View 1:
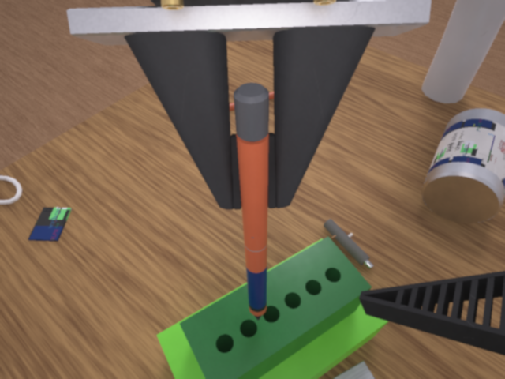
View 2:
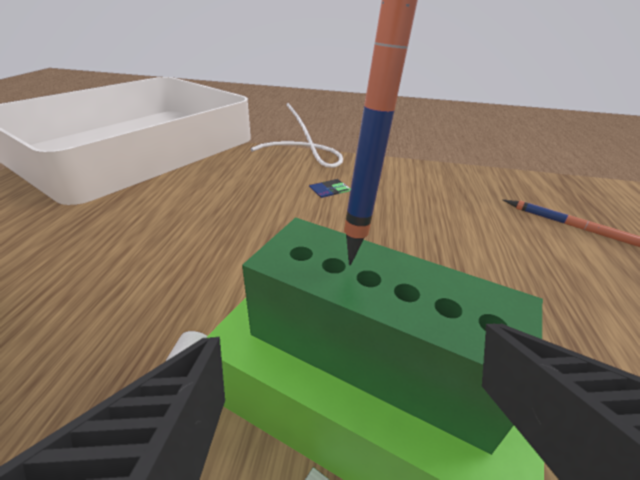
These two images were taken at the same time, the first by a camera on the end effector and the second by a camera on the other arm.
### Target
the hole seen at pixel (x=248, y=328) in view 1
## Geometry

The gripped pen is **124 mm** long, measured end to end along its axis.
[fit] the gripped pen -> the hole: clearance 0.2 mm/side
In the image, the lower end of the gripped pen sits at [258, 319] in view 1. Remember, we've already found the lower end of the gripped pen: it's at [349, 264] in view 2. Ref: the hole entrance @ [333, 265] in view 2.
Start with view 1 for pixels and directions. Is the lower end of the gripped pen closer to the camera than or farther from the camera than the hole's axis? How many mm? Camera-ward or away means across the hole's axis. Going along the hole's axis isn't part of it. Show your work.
View 1: leading end at [258, 319], hole at [248, 328]
View 2: leading end at [349, 264], hole at [333, 265]
Let g be the gap along the axis, d the offset away from view 1's camera, and s the offset to the right in view 1
s ≈ 4.6 mm
In view 1 it looks 3.7 mm out along the axis: 0.28 g + 0.96 d - 0.04 s = 3.7
In view 2 it looks 0.7 mm out along the axis: 0.76 g + 0.37 d - 0.53 s = 0.7
Solving: g = 2.5 mm, d = 3.3 mm
Final answer: 3.3 mm farther

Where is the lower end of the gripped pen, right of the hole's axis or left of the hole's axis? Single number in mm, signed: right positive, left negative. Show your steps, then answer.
Leading end at [258, 319], hole at [248, 328]
Gap along the axis ≈ 2.4 mm
Pushed straight in, it lands at [258, 321]
Its miss has a component of 9.5 px right
Scale that way ≈ 2.07 px/mm
Offset = 9.5 / 2.07 = 4.6 mm
Final answer: 4.6

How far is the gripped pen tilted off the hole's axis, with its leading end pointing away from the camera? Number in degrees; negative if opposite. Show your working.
Leading end at [258, 319]
50 mm back along its center line: [256, 264]
If it were straight, that would be at [259, 275]
The difference has a component of 11.3 px farther from the camera
At about 2.51 px/mm, that's 11.3 / 2.51 = 4.5 mm
Its rear end leans asin(4.5 / 50) = 5° that way, so its leading end points closer to the camera
Final answer: -5

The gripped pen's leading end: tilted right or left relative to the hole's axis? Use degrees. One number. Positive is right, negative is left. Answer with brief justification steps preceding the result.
Leading end at [258, 319]
50 mm back along its center line: [256, 264]
If it were straight, that would be at [259, 275]
The difference has a component of 3.1 px left
At about 2.69 px/mm, that's 3.1 / 2.69 = 1.2 mm
Its rear end leans asin(1.2 / 50) = 1° that way, so its leading end points right
Final answer: 1
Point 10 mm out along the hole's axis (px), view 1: [248, 321]
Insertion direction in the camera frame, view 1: [0.00, 0.61, 0.79]
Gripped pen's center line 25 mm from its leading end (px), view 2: [362, 198]
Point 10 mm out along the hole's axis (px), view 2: [335, 242]
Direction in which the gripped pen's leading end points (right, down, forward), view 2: [-0.10, 0.84, 0.54]
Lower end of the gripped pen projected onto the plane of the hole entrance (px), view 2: [349, 270]
